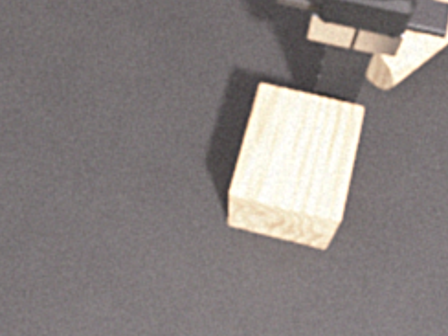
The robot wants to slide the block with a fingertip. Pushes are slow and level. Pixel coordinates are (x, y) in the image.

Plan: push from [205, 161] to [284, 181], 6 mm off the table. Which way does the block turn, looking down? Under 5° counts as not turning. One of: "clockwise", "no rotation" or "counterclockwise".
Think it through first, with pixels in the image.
In the image, it goes mostly right.
The center of mass is at [293, 168]. Projected to the push's height, it's at [290, 181].
The push's line passes through the center of mass.
Pushing right, through the center of mass, slides it with almost no turn.
Answer: no rotation
